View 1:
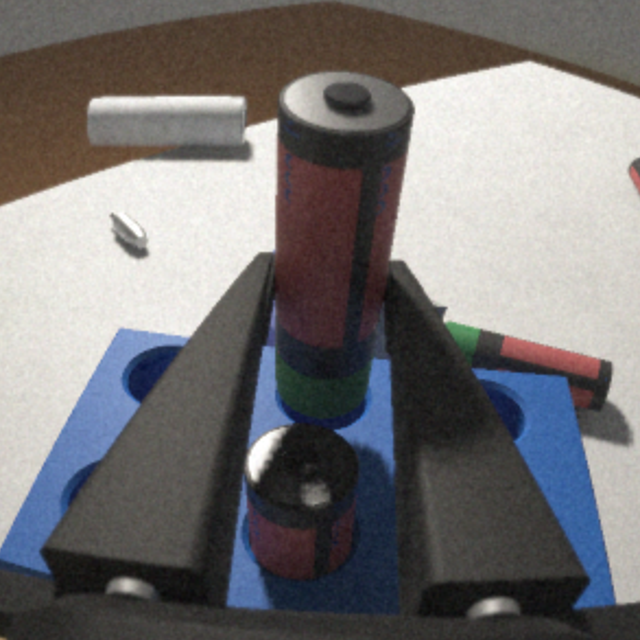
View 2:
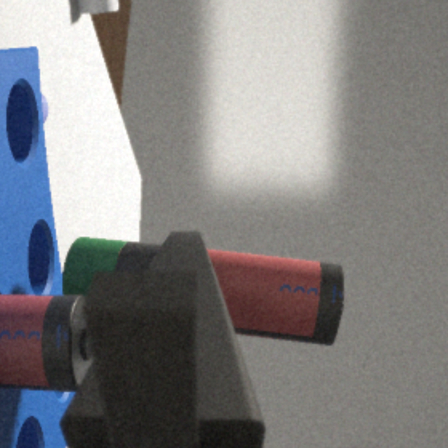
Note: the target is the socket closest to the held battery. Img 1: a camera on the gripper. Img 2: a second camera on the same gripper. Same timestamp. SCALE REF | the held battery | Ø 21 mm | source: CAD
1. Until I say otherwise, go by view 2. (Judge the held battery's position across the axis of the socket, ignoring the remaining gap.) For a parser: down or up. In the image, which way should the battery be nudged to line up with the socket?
up
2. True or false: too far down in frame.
True
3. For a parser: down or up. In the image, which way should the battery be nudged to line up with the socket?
up
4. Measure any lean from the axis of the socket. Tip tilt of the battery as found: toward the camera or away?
As found, the tip is tilted 8° away from the camera.
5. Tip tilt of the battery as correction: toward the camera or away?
As correction, the tip should be tilted 8° toward the camera.
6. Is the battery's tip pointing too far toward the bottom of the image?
No
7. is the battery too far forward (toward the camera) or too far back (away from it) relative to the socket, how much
too far forward, 7.9 mm
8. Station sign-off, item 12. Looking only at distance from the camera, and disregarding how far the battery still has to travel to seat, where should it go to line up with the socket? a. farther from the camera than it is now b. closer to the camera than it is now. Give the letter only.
a
